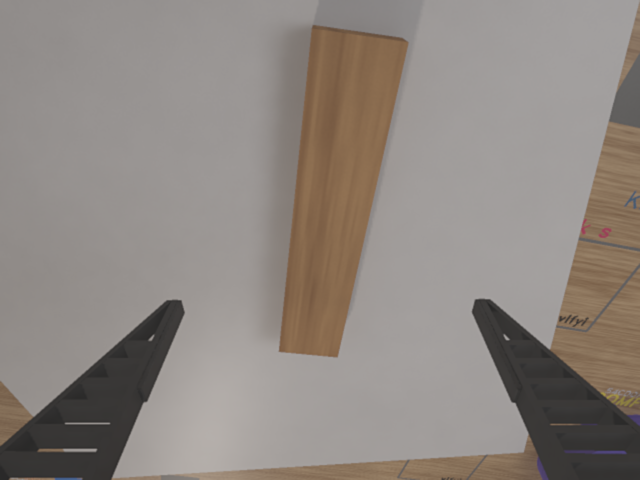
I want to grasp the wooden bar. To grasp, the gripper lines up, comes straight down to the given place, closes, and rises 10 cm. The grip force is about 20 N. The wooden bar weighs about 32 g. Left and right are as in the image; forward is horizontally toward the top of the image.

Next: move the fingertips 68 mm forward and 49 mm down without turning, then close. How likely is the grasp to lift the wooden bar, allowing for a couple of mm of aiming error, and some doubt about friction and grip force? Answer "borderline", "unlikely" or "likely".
likely
